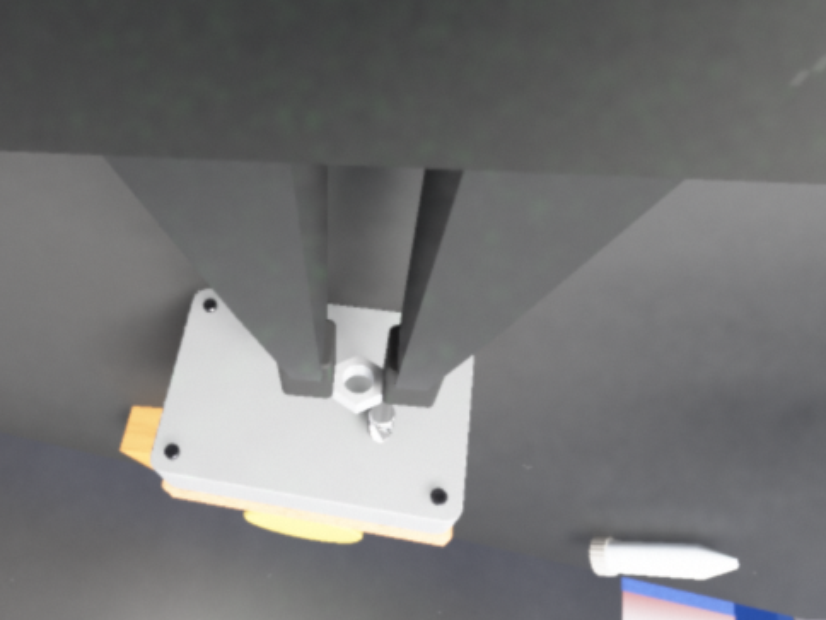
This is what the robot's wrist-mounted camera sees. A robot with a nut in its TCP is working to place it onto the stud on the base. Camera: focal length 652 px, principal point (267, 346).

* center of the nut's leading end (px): (358, 388)
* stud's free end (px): (382, 413)
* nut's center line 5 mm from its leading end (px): (358, 379)
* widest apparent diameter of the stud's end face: 26 px
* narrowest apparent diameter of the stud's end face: 24 px
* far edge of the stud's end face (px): (383, 400)
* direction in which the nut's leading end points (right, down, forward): [0.11, 0.42, 0.90]
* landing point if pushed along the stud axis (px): (356, 408)
